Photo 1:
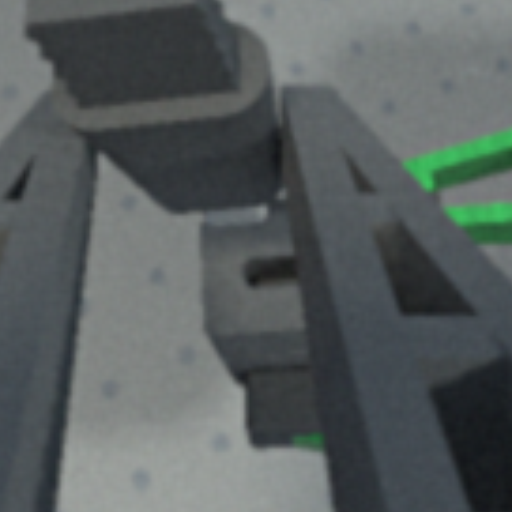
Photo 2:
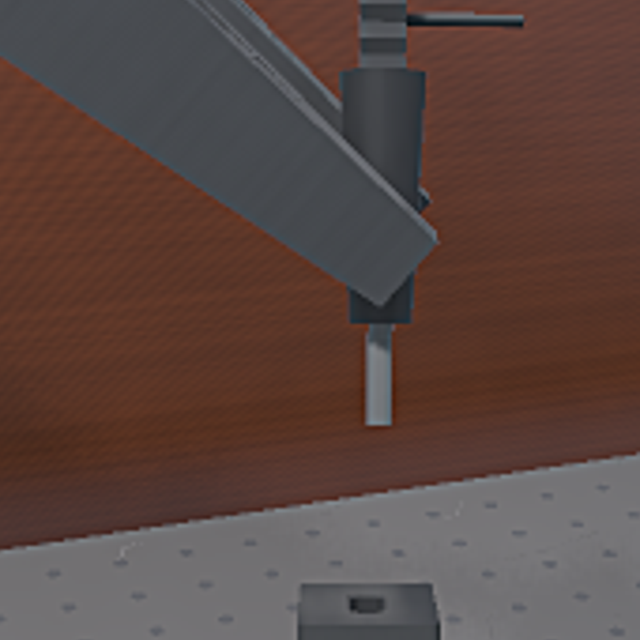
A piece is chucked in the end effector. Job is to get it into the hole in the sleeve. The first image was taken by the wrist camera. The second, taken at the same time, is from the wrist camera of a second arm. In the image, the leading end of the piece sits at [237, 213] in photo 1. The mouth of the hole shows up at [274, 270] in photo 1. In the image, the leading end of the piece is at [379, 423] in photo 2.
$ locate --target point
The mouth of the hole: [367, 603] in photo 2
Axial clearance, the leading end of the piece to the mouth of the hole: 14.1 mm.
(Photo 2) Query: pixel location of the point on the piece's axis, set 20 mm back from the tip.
[381, 180]
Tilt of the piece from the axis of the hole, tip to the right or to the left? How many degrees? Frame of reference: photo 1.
4° right
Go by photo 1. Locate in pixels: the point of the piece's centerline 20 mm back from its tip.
[186, 123]
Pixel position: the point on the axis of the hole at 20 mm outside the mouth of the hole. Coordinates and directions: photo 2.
[364, 353]
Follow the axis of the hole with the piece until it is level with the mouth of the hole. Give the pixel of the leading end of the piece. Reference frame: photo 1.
[254, 260]
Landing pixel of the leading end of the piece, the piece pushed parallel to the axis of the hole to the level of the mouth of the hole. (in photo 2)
[380, 597]
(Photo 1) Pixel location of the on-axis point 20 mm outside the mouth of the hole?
[250, 202]
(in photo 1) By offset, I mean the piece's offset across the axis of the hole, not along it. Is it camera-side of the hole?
No.
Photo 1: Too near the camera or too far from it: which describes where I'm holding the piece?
Too far from it.
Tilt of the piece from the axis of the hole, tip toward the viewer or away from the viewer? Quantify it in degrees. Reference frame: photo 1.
2° toward
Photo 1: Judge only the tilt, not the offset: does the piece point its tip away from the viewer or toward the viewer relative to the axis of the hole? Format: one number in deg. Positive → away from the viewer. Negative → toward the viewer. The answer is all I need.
-2
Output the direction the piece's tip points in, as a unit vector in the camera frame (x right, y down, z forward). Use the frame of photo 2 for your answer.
[-0.02, 0.99, -0.13]
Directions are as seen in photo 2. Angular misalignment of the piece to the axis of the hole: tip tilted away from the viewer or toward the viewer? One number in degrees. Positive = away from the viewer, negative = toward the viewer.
-4
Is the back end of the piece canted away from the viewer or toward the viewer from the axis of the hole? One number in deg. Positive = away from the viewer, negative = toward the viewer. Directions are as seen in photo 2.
4
